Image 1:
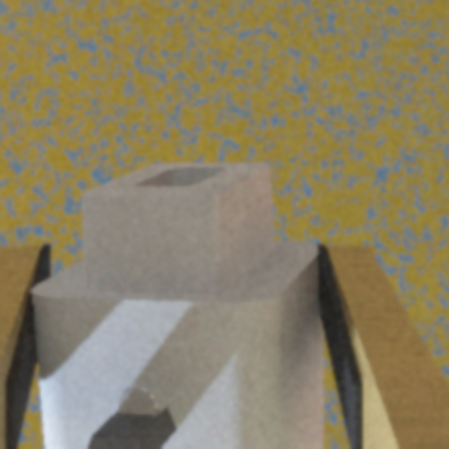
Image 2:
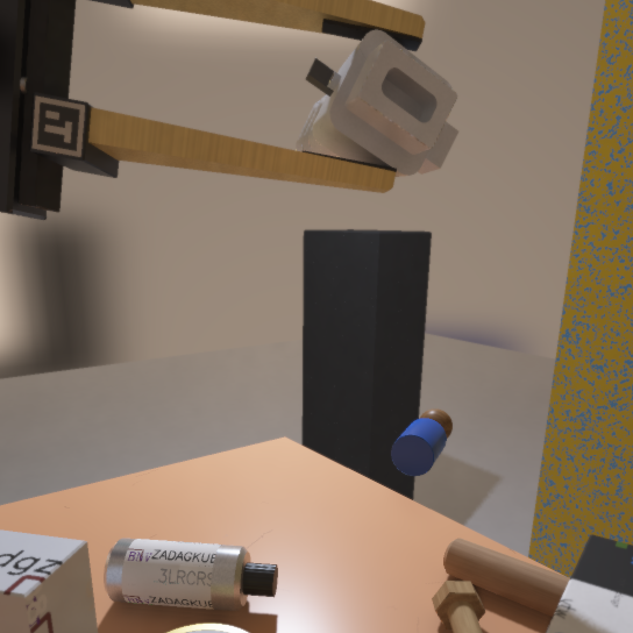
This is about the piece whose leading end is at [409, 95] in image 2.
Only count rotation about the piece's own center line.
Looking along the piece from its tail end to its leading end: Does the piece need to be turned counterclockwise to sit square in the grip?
no
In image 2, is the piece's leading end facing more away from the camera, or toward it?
toward
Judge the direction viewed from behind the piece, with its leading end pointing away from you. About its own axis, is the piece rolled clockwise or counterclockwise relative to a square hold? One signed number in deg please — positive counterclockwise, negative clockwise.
18
